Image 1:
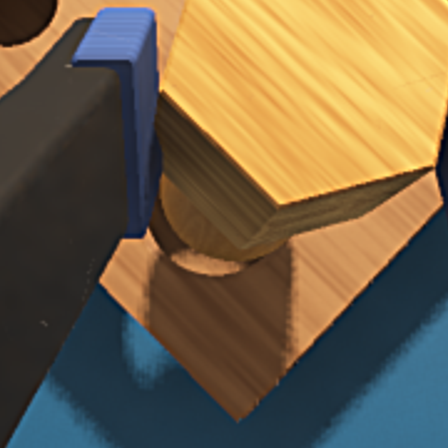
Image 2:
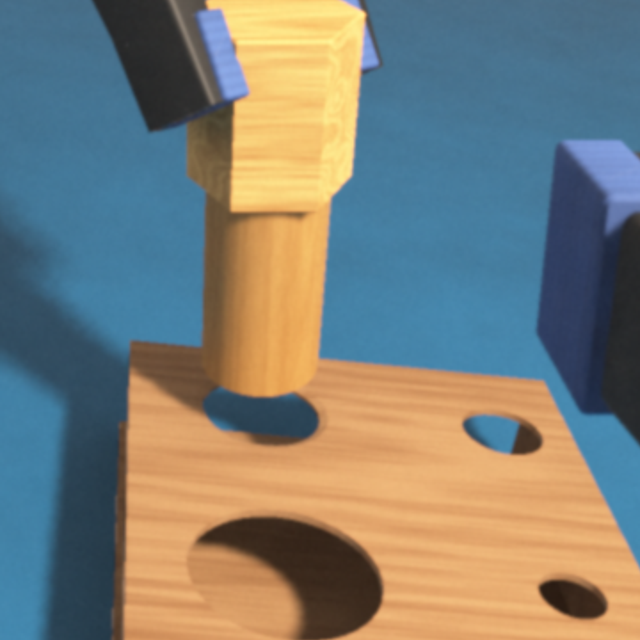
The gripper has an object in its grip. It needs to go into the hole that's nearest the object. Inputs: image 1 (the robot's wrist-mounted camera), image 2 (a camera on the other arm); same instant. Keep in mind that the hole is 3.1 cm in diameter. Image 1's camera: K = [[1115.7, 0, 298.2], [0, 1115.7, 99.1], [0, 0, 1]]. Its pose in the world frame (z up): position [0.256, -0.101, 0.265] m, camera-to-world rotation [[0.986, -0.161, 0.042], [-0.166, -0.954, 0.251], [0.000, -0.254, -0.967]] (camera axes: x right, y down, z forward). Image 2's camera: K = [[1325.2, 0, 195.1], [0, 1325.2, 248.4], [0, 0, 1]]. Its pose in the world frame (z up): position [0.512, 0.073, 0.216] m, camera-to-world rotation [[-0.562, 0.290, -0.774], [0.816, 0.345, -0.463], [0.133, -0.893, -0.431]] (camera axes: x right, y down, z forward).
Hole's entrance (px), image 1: (216, 200)
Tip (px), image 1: (234, 187)
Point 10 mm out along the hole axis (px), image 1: (213, 192)
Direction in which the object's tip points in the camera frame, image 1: [-0.16, 0.24, 0.96]
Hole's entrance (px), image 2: (261, 408)
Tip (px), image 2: (259, 360)
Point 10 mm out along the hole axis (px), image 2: (267, 376)
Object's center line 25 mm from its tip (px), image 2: (263, 278)
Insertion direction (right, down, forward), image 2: [-0.13, 0.89, 0.43]
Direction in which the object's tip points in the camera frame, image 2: [-0.01, 0.85, 0.53]
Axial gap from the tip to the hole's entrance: 16.3 mm
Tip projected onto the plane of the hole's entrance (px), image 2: (249, 414)
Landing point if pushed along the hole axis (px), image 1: (239, 200)
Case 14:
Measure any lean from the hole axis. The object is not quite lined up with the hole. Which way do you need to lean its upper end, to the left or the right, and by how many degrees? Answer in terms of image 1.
To the left, 9°
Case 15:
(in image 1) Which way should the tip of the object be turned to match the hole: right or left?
Right
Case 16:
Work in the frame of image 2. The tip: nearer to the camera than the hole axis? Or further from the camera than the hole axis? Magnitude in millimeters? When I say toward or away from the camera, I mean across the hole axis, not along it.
3.8 mm nearer
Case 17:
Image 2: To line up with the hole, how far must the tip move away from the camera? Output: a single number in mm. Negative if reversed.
3.8
